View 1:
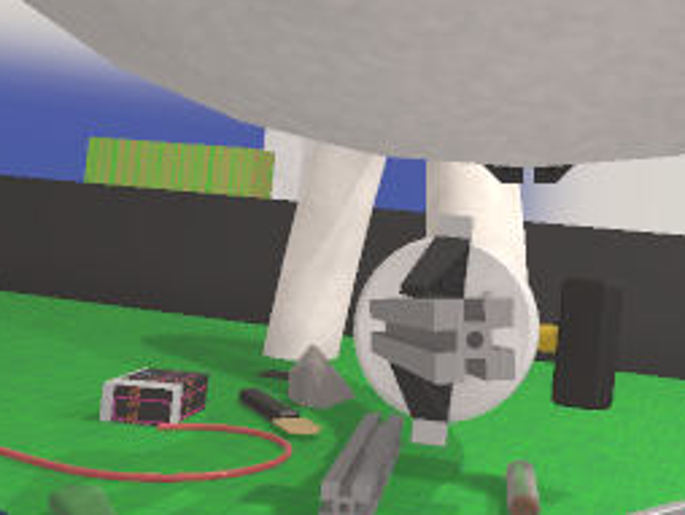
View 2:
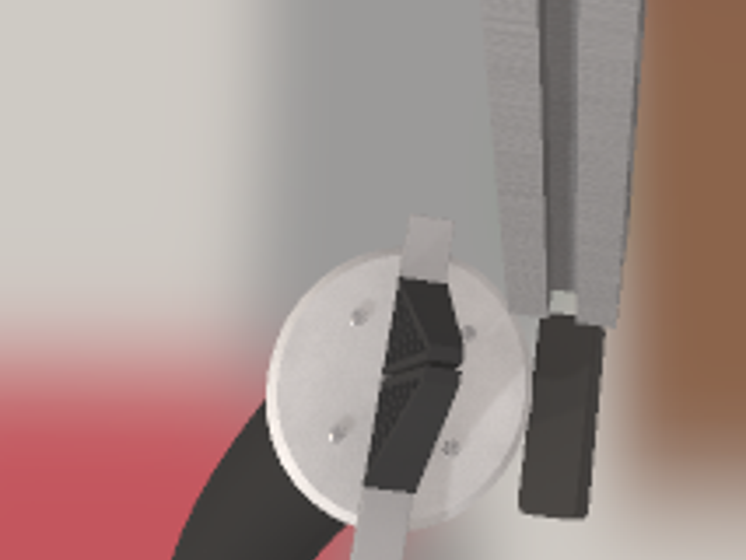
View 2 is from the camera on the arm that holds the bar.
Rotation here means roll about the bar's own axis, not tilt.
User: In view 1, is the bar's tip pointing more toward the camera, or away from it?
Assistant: Toward
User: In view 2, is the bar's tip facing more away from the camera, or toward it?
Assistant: Away
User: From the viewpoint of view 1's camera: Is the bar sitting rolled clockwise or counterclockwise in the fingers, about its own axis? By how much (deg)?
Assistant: 9° counterclockwise
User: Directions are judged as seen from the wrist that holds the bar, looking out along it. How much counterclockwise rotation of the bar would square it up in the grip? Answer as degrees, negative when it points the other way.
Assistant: 9
